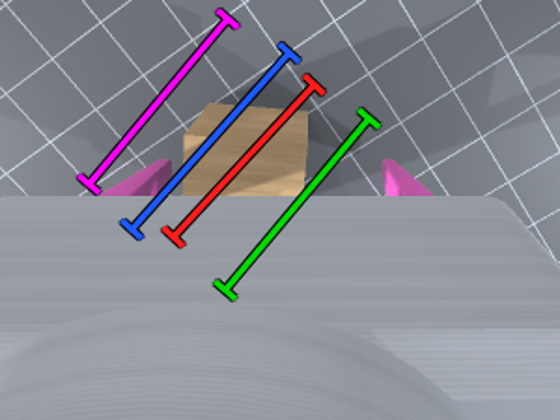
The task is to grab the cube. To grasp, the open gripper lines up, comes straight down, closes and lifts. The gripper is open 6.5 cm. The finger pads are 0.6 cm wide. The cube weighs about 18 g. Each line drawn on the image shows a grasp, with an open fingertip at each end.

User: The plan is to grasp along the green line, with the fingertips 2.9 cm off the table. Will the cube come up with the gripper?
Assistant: No.
